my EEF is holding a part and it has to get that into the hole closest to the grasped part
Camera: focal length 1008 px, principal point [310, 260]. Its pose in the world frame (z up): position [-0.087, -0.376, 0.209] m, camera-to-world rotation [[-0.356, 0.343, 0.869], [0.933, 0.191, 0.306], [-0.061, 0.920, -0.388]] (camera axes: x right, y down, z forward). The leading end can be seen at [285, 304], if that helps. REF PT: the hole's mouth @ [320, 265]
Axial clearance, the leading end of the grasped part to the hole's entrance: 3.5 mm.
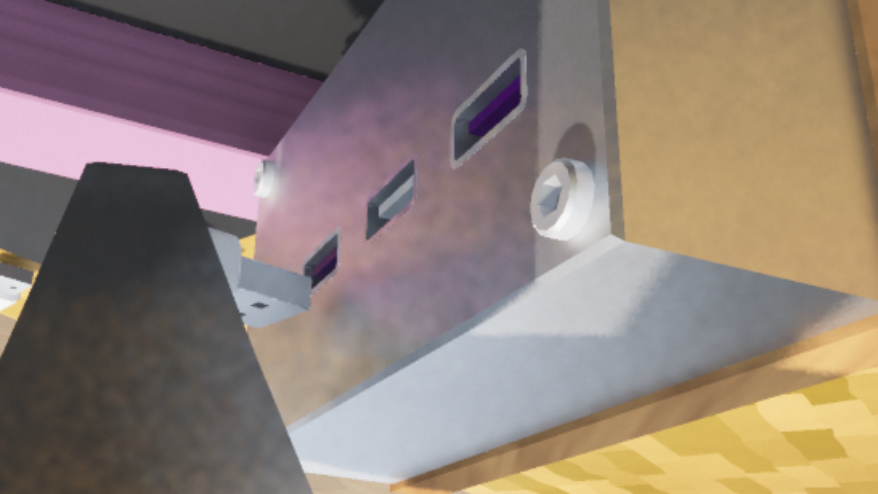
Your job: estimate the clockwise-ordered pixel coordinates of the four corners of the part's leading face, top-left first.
[261, 298], [313, 277], [311, 310], [259, 329]

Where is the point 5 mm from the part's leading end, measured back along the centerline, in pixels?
[254, 294]

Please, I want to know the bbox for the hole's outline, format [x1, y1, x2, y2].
[302, 231, 338, 298]

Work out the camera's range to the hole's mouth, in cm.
13.5 cm

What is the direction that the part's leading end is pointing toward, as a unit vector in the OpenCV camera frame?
[0.80, 0.26, 0.54]

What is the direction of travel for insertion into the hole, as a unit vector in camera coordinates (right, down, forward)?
[0.93, 0.19, 0.31]

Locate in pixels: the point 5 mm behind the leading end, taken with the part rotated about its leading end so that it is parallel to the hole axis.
[249, 297]

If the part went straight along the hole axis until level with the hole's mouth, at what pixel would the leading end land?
[309, 308]

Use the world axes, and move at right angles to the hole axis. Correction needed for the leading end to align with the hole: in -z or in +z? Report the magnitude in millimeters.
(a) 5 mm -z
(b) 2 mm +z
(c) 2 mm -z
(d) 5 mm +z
a

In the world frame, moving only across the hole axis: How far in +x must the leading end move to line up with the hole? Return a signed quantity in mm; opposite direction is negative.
-3

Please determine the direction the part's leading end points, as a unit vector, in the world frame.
[0.27, 0.96, -0.02]

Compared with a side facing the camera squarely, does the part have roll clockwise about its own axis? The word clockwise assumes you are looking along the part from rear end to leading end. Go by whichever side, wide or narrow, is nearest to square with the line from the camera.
No

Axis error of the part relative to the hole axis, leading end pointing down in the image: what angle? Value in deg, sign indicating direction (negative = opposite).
+5

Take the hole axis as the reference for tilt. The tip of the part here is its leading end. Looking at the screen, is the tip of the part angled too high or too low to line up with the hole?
Too low

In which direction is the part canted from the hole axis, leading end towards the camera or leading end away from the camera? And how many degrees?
15° away

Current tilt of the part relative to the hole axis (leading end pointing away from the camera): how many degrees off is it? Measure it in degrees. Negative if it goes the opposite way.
+15

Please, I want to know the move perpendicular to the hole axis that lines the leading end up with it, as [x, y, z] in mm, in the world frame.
[-3.0, 0.0, -5.2]
